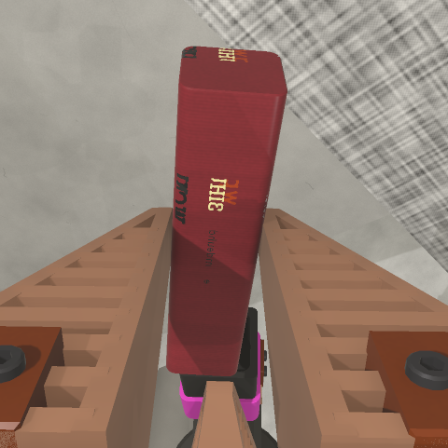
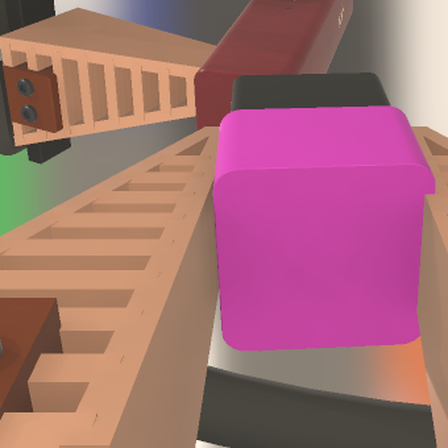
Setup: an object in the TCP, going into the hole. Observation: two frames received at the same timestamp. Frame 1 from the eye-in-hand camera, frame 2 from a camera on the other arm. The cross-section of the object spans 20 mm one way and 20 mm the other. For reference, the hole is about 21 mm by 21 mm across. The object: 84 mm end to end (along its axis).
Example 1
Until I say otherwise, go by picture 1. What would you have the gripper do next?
Swing the object's tail end 8° left and 14° to the near side, pivoting on its tip. Turn it 2° clockwise, as seen from its tail end. Move the object 5 mm right and 11 mm to the far side. Then guide it straight in.
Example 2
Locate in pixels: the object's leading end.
(202,346)
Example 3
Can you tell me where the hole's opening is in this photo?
(219,340)
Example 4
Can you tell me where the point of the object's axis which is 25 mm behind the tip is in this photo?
(208,286)
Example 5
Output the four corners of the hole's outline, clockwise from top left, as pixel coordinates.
(189,311), (251,313), (250,371), (185,369)
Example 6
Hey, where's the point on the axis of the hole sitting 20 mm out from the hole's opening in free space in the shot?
(217,312)
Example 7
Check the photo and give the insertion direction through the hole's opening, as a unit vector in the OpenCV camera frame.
[0.06, 0.56, 0.82]
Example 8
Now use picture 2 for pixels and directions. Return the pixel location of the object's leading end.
(242,118)
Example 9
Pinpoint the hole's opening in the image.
(307,142)
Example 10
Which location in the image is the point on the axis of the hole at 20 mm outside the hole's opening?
(301,101)
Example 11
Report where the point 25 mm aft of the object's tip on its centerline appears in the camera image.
(271,67)
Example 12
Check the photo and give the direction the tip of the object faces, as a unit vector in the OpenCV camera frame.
[-0.19, 0.52, -0.83]
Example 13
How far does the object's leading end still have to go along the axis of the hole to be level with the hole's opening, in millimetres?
21 mm
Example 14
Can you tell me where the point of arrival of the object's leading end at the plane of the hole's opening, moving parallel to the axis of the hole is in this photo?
(240,163)
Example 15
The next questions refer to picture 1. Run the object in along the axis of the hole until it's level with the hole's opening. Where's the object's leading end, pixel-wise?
(205,374)
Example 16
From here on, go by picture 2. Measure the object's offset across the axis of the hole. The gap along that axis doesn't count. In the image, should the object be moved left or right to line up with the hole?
Right
